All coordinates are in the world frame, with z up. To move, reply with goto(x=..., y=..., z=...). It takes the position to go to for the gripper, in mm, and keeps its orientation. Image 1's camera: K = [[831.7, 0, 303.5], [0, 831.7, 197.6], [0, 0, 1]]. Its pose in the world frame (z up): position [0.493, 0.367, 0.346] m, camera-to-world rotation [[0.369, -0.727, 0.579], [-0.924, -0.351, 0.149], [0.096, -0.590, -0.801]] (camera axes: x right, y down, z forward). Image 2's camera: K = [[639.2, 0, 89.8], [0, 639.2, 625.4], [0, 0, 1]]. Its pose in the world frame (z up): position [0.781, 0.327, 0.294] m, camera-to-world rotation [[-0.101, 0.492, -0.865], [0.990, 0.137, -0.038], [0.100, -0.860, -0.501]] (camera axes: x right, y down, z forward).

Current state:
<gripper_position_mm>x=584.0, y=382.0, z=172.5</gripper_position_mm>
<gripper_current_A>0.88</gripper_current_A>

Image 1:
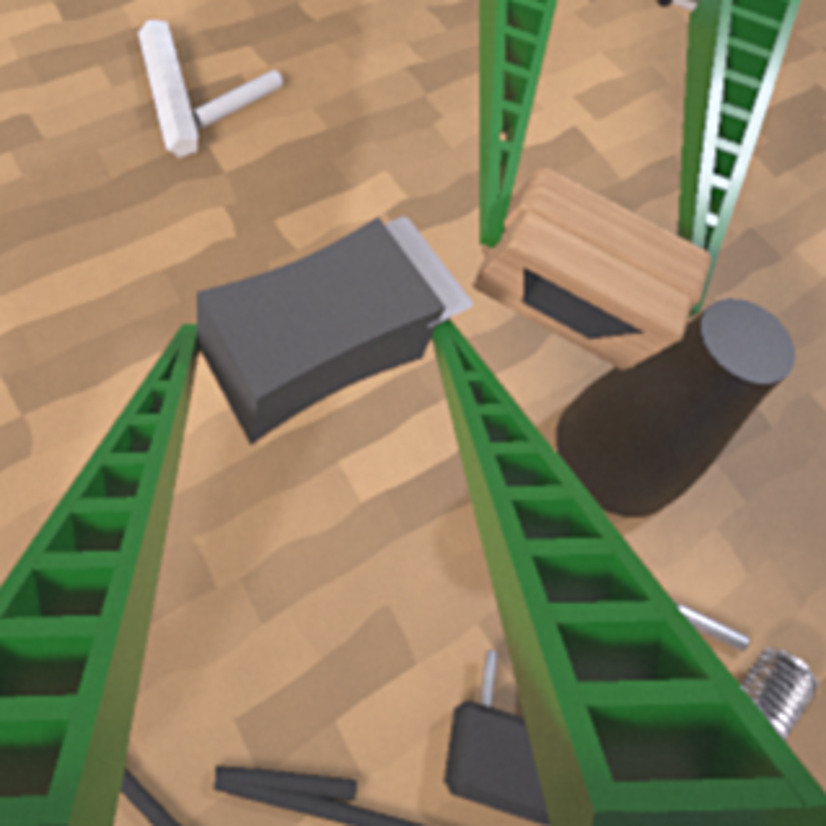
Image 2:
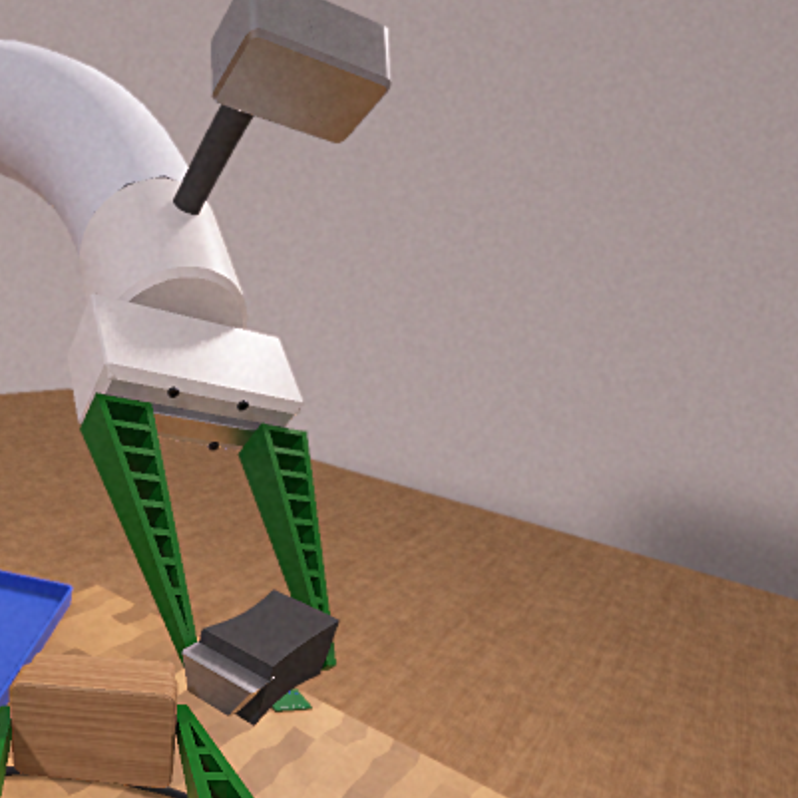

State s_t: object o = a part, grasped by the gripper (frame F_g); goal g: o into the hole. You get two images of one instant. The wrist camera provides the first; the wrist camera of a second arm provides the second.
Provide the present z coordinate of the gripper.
172.5 mm
